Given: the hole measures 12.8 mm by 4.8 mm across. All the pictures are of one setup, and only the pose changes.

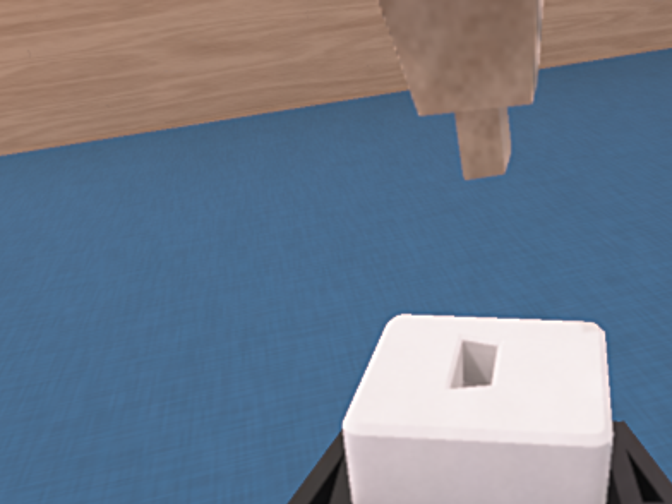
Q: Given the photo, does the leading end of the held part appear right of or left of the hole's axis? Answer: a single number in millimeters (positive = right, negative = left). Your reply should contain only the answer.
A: 1.8
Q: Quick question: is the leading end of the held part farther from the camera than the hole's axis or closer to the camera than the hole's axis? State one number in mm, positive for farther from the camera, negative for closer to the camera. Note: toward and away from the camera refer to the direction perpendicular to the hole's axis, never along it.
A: 3.4
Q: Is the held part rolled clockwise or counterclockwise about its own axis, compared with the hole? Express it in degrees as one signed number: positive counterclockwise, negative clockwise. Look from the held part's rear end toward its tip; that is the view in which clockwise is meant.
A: 0
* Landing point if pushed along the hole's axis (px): [489, 347]

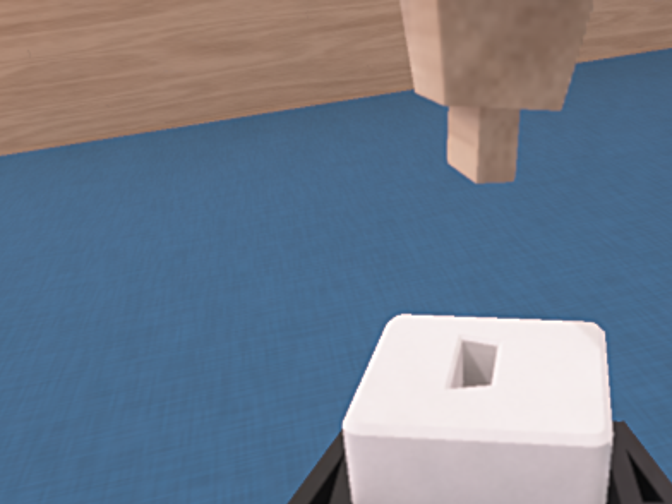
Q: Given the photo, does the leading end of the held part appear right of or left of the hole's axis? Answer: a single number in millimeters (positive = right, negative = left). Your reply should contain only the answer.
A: 0.8
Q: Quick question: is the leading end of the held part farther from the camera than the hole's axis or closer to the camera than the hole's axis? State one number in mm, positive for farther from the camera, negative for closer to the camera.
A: -2.4
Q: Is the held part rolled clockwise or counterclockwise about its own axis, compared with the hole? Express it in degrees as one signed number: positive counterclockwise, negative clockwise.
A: 21
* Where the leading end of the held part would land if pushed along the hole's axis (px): [482, 370]

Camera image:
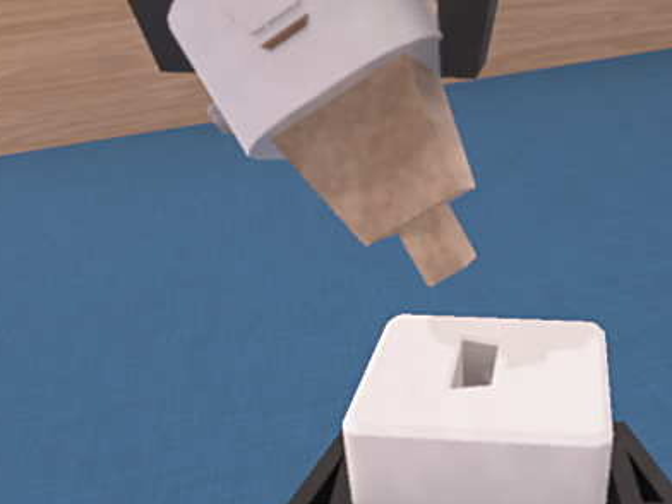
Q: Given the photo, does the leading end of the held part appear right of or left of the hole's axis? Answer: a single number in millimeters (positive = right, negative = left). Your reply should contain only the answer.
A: -2.1
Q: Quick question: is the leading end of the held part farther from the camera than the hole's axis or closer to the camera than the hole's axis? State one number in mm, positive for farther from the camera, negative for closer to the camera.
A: -2.0
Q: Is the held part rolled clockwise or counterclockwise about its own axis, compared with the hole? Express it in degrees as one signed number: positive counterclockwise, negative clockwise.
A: 3
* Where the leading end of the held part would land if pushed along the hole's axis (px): [458, 369]

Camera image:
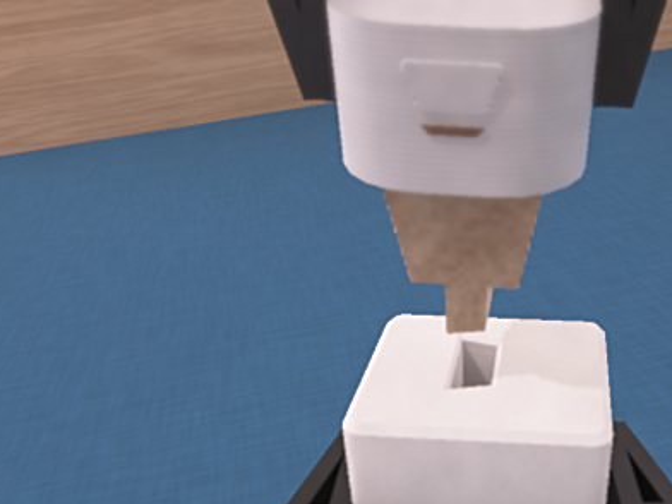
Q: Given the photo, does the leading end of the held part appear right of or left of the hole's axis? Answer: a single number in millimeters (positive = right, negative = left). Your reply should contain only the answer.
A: -0.4
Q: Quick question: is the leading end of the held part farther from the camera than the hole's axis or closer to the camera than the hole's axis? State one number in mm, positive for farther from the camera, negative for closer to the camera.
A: -1.5
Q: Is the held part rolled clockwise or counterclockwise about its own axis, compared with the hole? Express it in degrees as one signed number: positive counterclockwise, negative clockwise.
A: 0
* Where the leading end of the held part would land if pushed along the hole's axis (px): [472, 367]

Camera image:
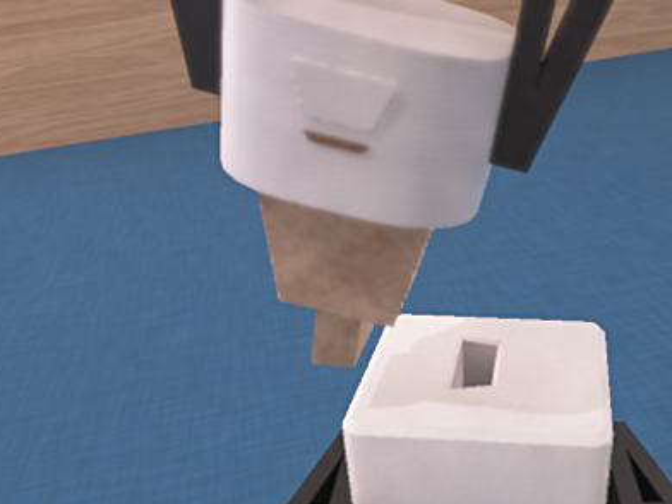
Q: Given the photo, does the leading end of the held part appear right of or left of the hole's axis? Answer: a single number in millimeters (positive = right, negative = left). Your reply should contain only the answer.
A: -14.6
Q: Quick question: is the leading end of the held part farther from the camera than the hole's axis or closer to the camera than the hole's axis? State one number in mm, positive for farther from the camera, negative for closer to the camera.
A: -6.5
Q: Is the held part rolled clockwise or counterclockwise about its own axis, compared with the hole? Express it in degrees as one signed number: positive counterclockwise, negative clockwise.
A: 0
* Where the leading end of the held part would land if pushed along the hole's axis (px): [352, 396]

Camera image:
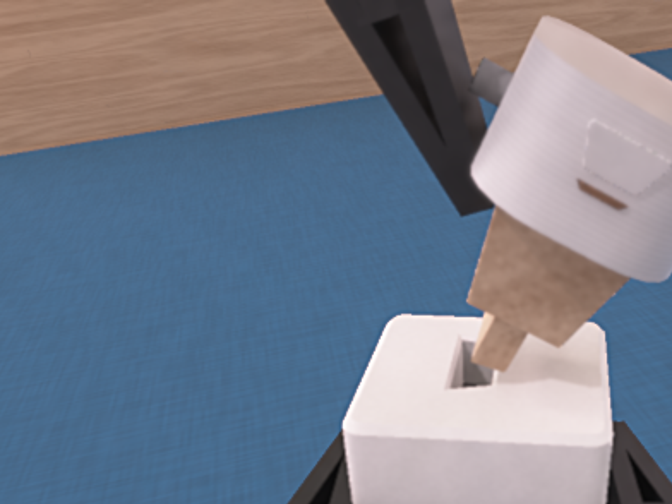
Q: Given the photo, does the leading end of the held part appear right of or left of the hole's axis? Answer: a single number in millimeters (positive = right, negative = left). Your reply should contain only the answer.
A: 2.0
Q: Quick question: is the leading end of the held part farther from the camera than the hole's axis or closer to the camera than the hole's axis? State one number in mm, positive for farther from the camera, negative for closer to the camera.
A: -1.4
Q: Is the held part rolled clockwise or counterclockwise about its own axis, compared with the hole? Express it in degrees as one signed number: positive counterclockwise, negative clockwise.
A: -2
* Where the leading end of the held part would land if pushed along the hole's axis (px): [492, 366]

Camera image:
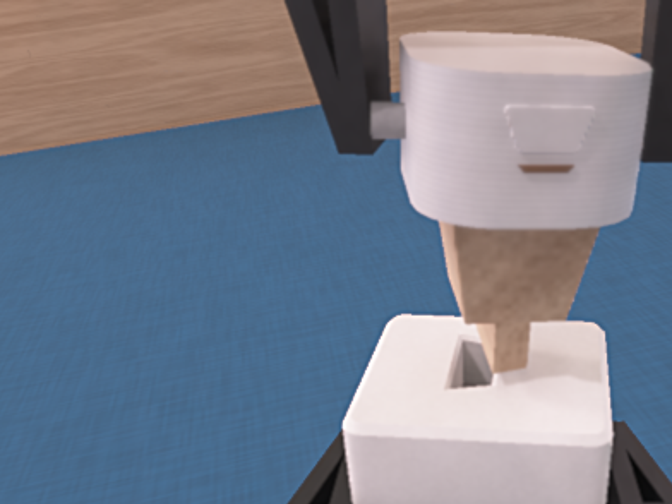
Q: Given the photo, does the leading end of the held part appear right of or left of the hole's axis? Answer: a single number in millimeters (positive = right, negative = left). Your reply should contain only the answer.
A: 3.1
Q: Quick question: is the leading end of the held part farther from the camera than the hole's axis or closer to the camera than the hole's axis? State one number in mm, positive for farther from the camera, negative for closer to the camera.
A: -0.8
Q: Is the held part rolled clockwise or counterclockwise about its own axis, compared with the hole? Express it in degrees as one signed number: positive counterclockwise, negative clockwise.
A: 15
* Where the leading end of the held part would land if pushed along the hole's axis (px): [500, 364]

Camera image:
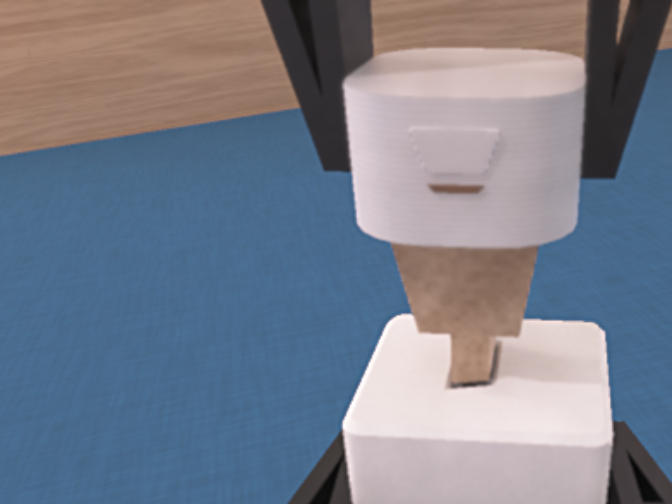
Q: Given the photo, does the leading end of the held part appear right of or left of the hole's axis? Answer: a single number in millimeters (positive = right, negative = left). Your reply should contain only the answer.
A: 0.0
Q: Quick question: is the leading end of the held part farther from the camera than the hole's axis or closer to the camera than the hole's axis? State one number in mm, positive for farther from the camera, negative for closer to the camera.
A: 0.0
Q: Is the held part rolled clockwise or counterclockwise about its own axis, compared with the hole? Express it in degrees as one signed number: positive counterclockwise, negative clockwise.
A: 0
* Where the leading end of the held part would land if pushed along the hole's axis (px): [475, 361]
